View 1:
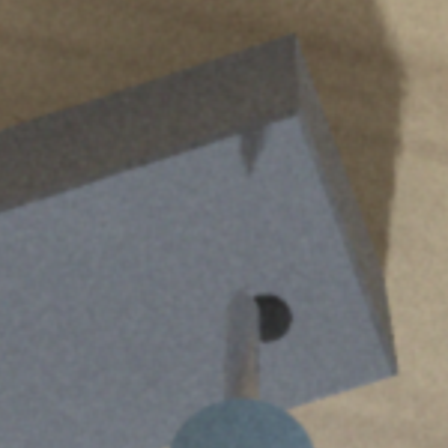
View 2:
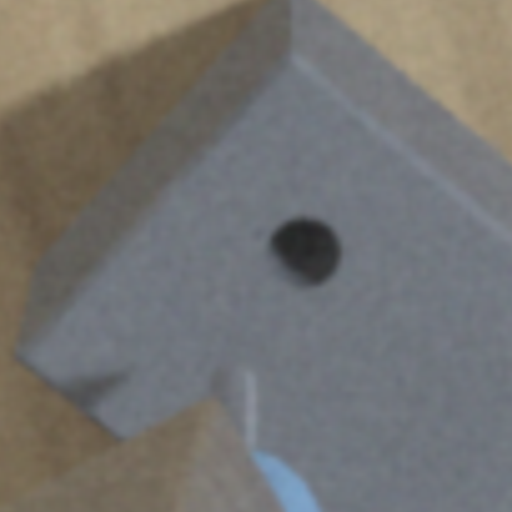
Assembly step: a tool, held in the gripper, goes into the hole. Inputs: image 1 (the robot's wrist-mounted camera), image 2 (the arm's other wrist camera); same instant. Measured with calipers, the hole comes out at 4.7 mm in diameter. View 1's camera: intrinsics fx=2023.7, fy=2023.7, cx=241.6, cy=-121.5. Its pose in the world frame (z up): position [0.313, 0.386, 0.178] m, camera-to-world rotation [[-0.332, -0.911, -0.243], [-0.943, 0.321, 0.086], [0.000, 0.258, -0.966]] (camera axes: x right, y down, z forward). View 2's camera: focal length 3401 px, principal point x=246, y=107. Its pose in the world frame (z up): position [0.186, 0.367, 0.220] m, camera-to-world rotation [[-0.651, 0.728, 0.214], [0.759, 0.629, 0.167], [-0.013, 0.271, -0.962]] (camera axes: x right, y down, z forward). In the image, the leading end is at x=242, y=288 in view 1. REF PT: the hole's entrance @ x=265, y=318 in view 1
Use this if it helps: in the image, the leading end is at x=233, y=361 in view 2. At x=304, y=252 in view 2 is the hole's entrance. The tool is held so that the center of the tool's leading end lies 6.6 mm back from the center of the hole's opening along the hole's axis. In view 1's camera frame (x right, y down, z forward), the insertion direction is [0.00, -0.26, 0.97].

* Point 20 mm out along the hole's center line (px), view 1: x=268, y=440
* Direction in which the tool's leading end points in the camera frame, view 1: [0.00, -0.26, 0.97]
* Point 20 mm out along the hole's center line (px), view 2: x=305, y=363
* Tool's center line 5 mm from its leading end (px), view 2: x=232, y=390
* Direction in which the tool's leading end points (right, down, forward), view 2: [0.01, -0.27, 0.96]
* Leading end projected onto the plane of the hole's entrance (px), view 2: x=235, y=325
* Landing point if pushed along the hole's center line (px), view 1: x=242, y=253
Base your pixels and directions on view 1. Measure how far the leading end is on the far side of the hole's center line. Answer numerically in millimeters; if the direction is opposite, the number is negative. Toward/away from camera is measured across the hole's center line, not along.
-6.1
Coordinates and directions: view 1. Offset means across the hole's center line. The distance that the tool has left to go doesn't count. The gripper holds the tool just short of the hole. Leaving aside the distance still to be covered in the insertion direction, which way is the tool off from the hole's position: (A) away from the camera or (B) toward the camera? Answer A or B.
B
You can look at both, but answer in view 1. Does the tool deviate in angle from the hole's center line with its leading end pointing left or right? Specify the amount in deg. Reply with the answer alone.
0°
